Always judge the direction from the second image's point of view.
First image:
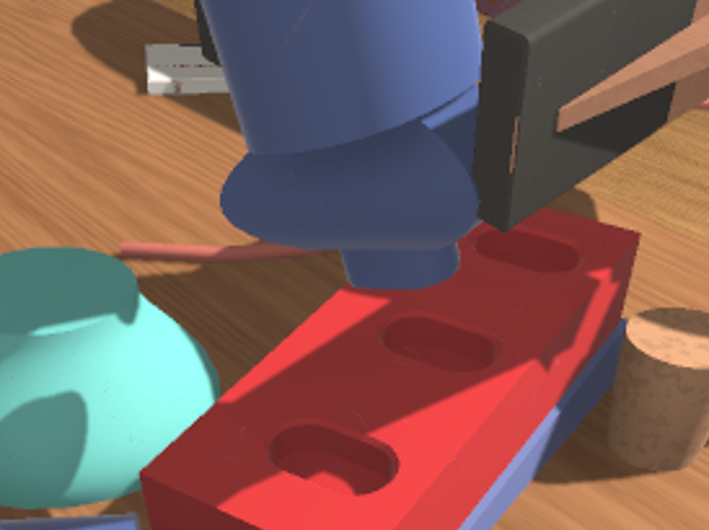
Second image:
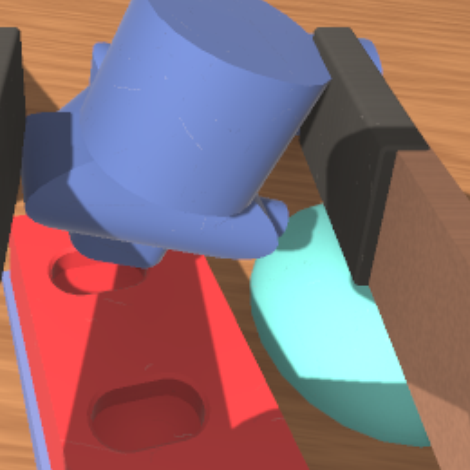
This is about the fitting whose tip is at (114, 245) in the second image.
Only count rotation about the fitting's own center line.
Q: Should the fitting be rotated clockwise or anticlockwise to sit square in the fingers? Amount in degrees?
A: clockwise, 11°
